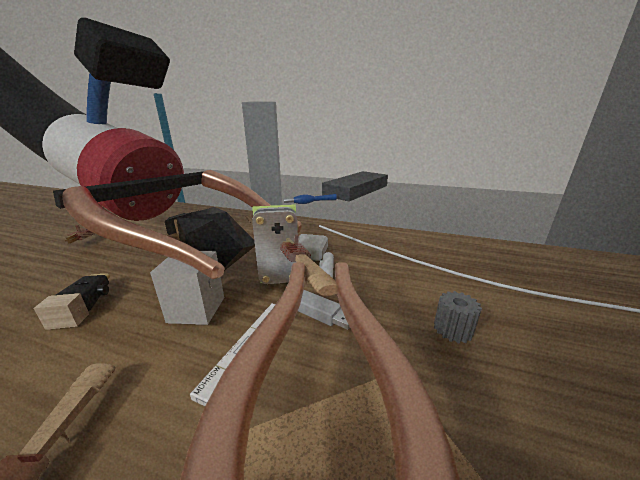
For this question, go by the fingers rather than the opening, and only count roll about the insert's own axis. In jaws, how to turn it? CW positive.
-11.8°
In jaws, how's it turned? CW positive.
+11.8°
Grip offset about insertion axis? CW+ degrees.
+11.8°
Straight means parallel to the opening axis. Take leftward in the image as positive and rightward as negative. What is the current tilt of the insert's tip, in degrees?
16.8°
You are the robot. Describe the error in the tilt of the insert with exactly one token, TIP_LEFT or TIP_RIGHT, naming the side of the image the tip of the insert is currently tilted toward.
TIP_LEFT
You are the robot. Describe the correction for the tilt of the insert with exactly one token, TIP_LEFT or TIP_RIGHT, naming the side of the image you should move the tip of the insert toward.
TIP_RIGHT
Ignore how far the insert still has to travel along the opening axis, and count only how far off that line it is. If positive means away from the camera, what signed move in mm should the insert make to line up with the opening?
-7 mm
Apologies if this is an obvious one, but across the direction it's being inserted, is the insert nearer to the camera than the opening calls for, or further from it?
further
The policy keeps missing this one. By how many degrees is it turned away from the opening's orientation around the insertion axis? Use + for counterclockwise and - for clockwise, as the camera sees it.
-12.1°
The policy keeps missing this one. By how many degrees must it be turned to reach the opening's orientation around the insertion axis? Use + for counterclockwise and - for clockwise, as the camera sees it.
12.1°
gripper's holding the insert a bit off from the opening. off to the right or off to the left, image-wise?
to the right
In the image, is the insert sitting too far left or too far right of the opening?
Right
